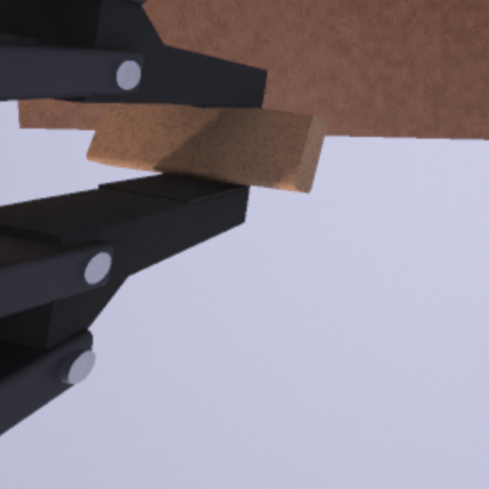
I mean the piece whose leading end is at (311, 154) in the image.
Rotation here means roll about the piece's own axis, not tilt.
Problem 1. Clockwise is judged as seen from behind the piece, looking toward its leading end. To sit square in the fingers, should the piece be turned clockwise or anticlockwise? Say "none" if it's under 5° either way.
Clockwise
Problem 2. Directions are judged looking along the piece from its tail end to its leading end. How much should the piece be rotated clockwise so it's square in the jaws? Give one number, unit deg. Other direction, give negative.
17
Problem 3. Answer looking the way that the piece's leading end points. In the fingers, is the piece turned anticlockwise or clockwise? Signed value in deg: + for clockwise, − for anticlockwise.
-17
